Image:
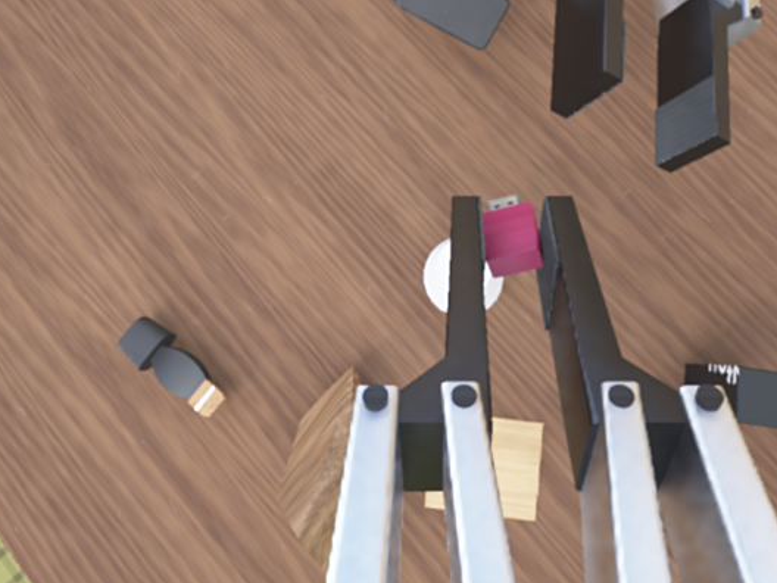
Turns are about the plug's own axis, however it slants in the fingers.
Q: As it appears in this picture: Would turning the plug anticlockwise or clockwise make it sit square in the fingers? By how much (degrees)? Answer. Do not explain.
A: clockwise, 16°
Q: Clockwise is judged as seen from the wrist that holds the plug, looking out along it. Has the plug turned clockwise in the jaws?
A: no
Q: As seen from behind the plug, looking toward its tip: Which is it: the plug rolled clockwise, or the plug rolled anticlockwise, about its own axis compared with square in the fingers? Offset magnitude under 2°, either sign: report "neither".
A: anticlockwise
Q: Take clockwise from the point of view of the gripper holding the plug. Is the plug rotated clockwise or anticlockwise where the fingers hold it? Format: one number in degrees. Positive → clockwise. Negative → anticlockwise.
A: -16
